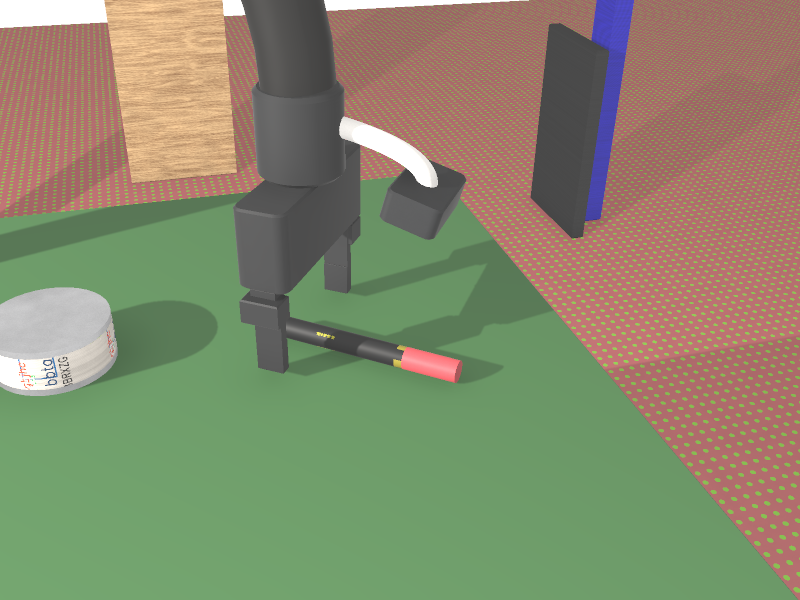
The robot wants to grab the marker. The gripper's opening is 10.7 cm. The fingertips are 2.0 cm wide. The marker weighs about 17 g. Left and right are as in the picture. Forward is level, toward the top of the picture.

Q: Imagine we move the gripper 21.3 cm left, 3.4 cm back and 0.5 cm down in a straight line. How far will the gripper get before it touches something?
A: About 12.0 cm
